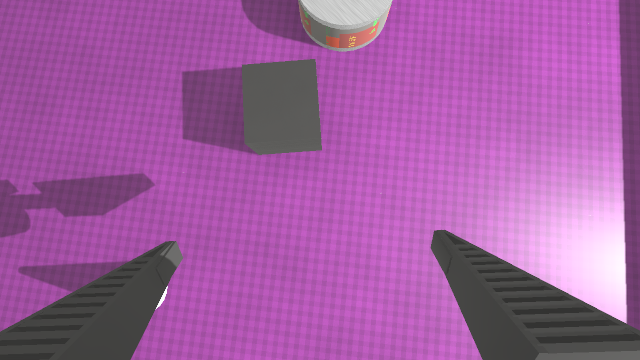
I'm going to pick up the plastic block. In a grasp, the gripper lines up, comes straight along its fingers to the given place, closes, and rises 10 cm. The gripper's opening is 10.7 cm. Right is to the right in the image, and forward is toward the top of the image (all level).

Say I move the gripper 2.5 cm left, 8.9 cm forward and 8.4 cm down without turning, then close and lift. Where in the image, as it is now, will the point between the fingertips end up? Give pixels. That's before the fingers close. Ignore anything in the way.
[283, 115]

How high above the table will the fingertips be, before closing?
3.4 cm

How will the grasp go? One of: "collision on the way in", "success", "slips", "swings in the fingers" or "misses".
success
